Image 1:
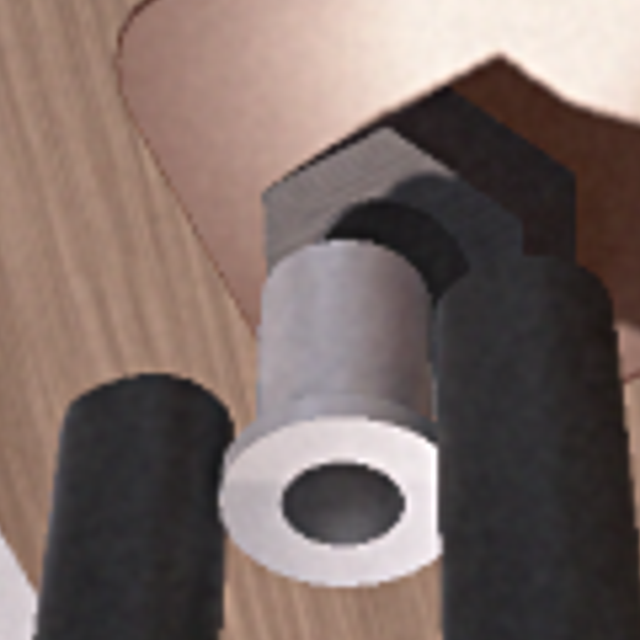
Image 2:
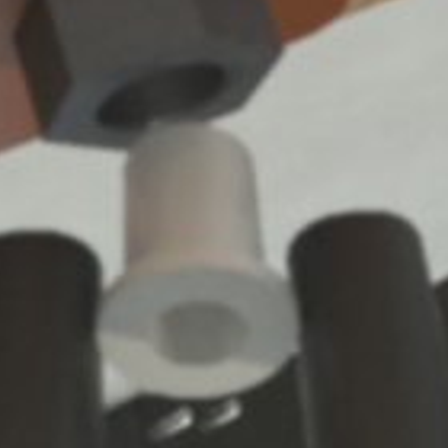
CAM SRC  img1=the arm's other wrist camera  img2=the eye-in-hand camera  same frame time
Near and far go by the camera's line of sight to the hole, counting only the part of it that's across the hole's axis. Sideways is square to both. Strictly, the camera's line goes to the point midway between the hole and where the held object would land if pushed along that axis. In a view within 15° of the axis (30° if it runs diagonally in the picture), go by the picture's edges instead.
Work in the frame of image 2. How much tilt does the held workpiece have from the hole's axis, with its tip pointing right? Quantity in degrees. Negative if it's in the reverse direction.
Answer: 10
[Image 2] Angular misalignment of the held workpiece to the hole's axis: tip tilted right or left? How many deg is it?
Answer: 10° right
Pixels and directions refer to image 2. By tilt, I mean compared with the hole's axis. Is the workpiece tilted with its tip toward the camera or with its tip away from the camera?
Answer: It's tilted 30° with its tip away from the camera.
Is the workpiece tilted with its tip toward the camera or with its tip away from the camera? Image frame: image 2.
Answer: It's tilted 30° with its tip away from the camera.
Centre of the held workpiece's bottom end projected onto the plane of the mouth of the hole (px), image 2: (164, 102)
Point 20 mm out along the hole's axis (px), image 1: (265, 386)
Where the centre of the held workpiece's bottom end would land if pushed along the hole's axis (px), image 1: (386, 269)
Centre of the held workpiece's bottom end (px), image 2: (188, 173)
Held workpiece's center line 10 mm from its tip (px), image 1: (344, 407)
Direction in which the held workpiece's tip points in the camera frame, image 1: [0.00, -0.67, 0.74]
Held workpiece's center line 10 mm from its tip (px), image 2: (193, 256)
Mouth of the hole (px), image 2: (163, 98)
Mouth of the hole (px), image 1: (391, 282)
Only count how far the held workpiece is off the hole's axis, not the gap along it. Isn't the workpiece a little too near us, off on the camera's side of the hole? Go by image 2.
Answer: No
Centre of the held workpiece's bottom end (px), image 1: (345, 303)
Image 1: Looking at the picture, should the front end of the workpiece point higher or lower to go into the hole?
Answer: lower
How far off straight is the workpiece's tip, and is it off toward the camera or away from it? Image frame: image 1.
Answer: 2°, away from the camera
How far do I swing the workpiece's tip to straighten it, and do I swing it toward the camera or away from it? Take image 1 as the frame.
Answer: 2°, toward the camera
